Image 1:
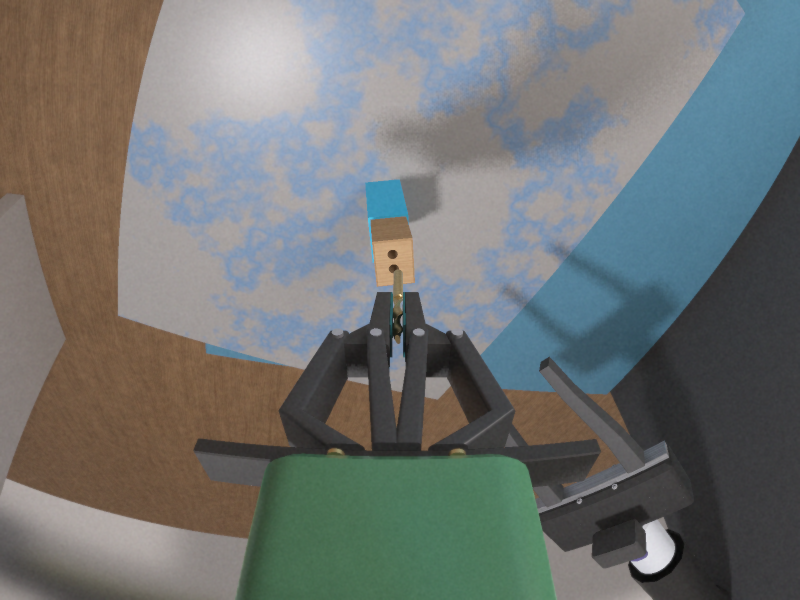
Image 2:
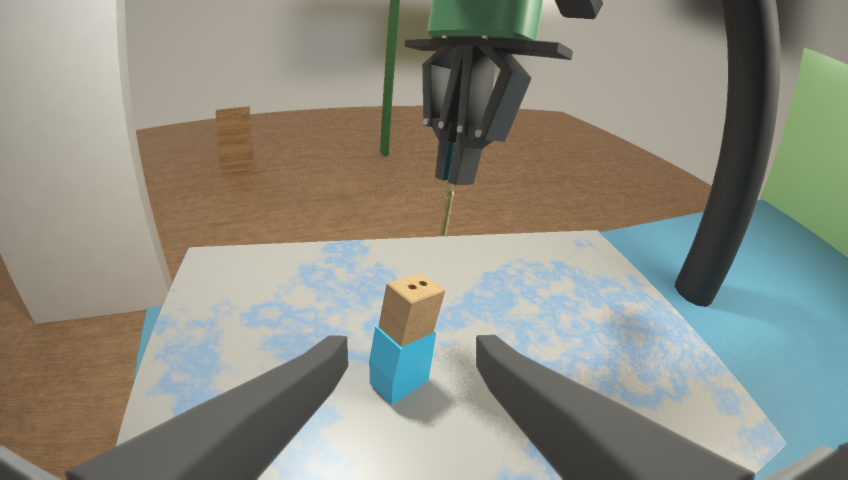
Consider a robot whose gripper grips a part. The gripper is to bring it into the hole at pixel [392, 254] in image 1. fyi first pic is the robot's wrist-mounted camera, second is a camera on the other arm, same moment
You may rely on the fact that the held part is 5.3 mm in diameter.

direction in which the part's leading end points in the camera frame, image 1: [0.00, -0.54, 0.84]
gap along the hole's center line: 38.2 mm
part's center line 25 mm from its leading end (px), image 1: (398, 296)
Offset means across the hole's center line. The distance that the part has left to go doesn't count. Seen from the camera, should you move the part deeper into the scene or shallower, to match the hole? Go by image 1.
Deeper
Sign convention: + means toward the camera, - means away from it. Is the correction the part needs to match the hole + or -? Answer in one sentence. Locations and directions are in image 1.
The correction is -.
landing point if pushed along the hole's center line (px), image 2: (430, 281)
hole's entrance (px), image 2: (423, 283)
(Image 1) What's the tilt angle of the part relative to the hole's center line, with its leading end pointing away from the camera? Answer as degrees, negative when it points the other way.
1
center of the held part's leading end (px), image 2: (442, 234)
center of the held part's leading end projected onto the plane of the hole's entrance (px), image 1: (392, 244)
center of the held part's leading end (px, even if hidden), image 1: (398, 273)
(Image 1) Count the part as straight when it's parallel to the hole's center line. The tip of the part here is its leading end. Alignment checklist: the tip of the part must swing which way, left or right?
left
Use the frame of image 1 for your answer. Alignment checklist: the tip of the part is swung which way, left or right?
right
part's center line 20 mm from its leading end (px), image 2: (447, 207)
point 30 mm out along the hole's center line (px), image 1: (396, 277)
